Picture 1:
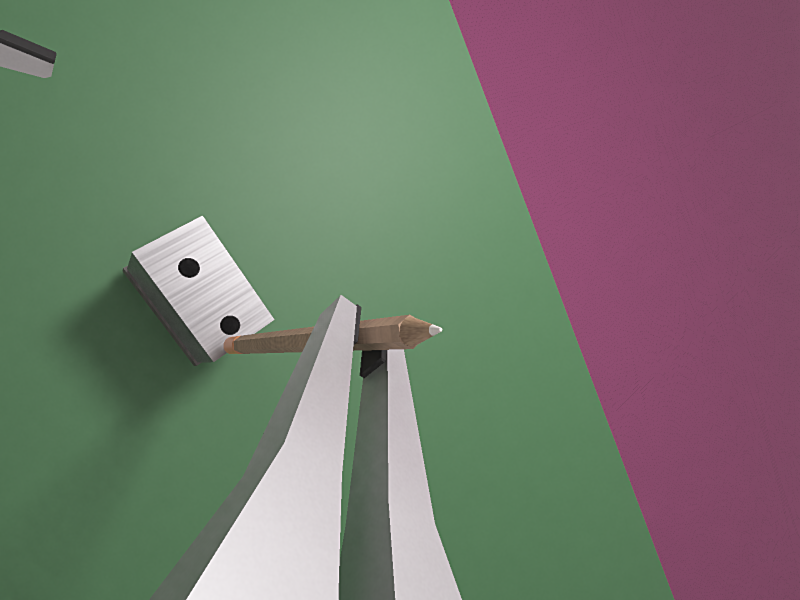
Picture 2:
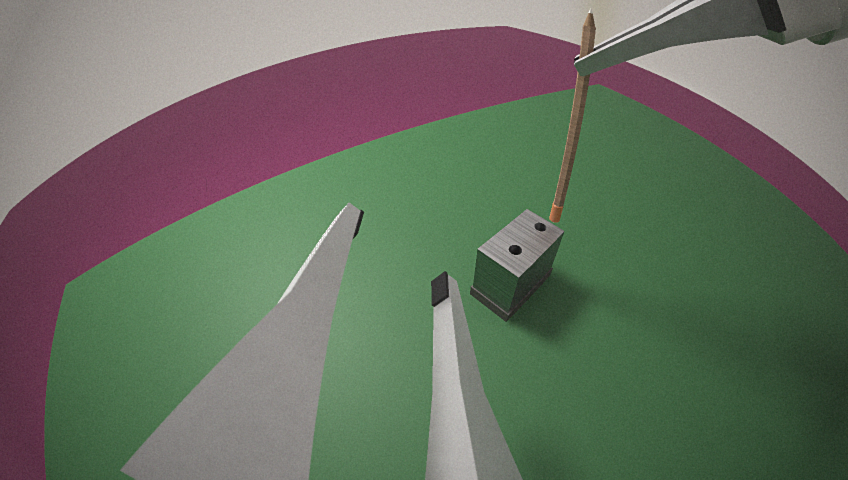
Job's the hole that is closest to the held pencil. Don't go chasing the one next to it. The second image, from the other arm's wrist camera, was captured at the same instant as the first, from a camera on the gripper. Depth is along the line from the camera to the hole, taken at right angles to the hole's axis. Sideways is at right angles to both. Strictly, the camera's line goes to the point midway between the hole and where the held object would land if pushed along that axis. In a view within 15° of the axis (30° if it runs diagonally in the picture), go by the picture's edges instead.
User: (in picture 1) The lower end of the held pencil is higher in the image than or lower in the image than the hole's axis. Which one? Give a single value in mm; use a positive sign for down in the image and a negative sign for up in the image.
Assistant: +10
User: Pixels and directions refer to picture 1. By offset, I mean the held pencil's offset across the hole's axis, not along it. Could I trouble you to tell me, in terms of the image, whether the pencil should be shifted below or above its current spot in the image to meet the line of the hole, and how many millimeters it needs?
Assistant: Above, 10 mm
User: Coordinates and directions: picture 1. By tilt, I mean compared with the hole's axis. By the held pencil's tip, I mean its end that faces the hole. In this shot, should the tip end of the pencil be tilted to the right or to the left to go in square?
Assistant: It should be tilted to the right.
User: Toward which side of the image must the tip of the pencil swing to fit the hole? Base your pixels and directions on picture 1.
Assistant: Right
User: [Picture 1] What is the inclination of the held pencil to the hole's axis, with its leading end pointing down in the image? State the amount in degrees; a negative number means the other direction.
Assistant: -0.6
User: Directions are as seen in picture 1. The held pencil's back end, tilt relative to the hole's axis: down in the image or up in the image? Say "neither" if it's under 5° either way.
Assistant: neither
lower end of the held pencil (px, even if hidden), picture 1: (231, 345)
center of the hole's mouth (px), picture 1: (230, 325)
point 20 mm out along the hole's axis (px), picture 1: (240, 321)
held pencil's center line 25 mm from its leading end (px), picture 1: (249, 344)
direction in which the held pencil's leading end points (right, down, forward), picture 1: [-0.59, 0.10, 0.80]
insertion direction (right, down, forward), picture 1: [-0.53, 0.12, 0.84]
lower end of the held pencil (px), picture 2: (554, 220)
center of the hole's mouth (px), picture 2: (540, 227)
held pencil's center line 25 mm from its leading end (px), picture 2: (561, 191)
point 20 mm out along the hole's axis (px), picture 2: (545, 206)
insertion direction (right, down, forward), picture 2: [0.03, 0.72, 0.70]
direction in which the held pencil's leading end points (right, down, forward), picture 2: [0.03, 0.77, 0.64]
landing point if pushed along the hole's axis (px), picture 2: (552, 226)
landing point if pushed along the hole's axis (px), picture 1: (228, 345)
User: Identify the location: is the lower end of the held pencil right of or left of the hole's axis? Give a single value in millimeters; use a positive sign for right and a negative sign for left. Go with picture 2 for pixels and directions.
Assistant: +9
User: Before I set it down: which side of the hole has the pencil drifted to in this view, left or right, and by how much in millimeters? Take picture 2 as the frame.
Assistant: Right, 9 millimeters
